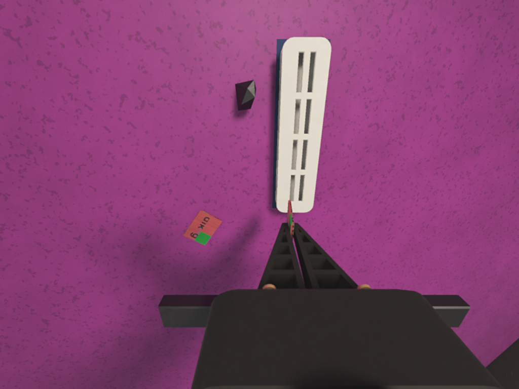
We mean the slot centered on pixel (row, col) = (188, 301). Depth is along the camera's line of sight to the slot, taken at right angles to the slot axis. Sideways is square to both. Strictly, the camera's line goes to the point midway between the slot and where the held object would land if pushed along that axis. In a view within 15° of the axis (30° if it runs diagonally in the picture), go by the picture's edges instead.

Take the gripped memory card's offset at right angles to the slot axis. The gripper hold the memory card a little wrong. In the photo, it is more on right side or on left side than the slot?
Left side
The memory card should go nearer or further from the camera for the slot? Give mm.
Nearer, 1.5 mm.
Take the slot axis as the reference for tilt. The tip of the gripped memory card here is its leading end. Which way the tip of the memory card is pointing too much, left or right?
It points too much to the right.
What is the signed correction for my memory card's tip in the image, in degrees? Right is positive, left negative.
-5°
